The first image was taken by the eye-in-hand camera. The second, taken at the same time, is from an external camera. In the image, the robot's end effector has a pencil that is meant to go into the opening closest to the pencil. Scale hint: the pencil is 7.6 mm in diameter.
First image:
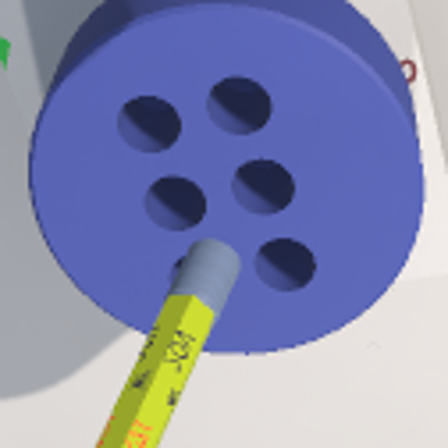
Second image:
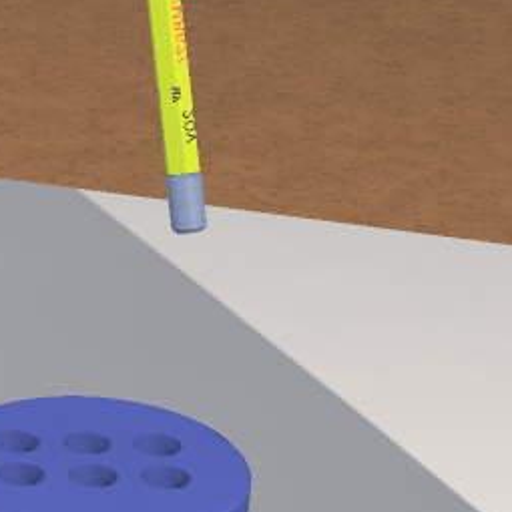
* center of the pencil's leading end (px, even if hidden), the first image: (216, 255)
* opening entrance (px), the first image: (239, 106)
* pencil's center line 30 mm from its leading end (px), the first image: (148, 401)
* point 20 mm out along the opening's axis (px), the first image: (233, 151)
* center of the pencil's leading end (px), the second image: (189, 231)
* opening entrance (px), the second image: (165, 477)
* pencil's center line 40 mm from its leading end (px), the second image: (168, 45)
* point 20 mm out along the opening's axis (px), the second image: (173, 394)
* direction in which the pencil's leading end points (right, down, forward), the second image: [0.11, 0.99, 0.06]
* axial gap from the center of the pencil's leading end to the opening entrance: 57.8 mm
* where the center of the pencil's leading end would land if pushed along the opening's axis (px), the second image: (168, 476)
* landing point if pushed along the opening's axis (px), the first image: (235, 103)
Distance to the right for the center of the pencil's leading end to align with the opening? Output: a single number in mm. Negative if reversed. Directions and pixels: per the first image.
0.6
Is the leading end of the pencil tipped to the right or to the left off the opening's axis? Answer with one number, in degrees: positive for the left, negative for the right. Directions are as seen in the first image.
-12
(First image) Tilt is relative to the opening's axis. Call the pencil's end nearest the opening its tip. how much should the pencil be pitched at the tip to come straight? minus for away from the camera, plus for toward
-15°
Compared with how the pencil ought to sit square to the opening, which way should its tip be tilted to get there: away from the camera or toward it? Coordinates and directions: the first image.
Away from the camera
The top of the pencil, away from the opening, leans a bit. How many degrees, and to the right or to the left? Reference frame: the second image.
11° to the left
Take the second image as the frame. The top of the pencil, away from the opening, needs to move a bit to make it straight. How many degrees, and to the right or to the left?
11° to the right
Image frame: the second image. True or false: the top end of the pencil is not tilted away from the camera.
False
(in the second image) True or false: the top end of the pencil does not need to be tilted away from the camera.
True
